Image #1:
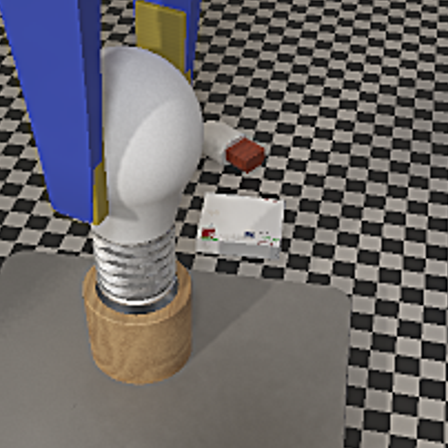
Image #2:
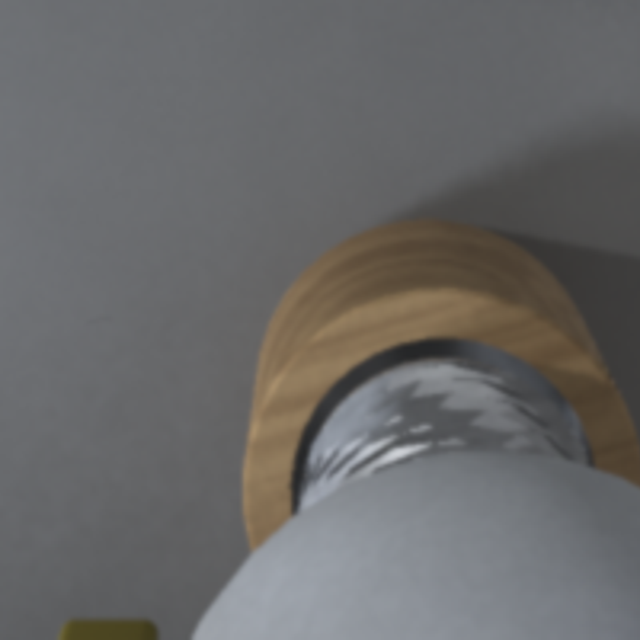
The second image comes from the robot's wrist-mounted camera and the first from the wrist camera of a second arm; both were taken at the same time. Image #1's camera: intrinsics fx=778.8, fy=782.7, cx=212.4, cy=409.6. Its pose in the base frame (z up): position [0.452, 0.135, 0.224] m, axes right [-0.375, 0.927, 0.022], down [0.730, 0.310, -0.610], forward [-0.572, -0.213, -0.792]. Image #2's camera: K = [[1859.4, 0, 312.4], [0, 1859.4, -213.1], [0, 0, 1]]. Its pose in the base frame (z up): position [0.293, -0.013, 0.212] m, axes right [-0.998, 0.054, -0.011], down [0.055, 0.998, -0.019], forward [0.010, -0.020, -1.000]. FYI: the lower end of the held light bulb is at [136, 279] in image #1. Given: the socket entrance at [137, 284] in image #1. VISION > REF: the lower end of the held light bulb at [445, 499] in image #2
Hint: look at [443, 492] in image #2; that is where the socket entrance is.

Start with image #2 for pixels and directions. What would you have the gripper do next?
It's lined up and straight, so slide it straight in.
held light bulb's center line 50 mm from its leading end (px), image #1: [126, 143]
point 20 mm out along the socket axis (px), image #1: [133, 236]
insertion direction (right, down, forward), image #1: [-0.02, 0.61, 0.79]
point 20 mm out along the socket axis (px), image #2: [459, 584]
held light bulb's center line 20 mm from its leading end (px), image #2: [460, 595]
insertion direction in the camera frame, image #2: [0.01, 0.02, 1.00]
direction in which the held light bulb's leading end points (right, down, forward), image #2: [0.01, 0.02, 1.00]
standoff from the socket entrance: 2.2 mm
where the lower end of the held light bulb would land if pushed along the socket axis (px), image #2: [443, 490]
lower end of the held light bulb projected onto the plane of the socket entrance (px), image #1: [137, 284]
